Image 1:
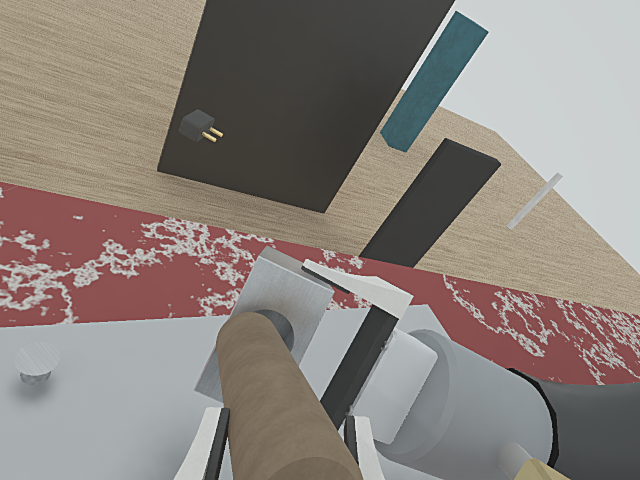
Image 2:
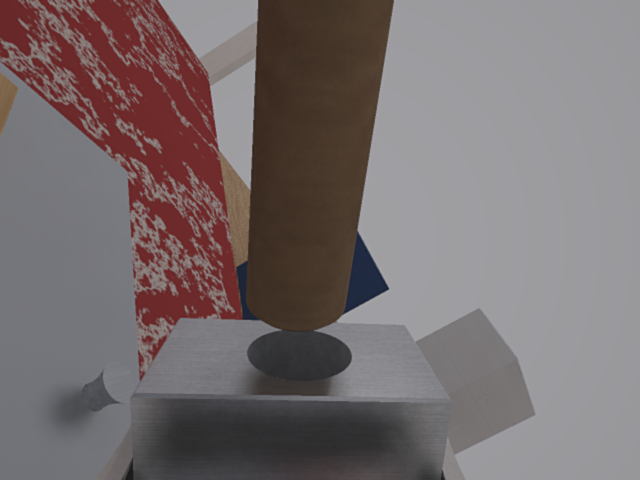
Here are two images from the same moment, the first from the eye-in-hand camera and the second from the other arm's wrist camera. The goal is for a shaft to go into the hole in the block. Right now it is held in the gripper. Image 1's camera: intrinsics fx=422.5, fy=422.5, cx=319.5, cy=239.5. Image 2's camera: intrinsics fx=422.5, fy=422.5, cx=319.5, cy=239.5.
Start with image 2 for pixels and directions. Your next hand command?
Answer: Tilt the shaft's rear end 2° left and 12° farther from the camera, pivoting on its tip. Shift the shaft 1.6 mm right and 6.4 mm closer to the camera. Then slide it straight in.
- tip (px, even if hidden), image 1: (247, 340)
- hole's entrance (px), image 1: (265, 338)
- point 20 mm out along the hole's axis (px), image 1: (262, 353)
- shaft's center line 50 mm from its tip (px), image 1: (268, 402)
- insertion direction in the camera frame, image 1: [-0.08, -0.04, 1.00]
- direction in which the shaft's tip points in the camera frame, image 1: [-0.28, -0.10, 0.96]
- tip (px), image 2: (295, 306)
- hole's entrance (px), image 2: (299, 352)
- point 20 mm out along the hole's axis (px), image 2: (304, 266)
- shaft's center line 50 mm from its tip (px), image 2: (318, 78)
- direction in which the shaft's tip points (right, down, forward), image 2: [-0.11, 0.90, 0.42]
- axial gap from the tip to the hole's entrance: 8.3 mm
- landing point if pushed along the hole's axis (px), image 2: (293, 338)
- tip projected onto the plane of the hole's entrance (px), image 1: (248, 334)
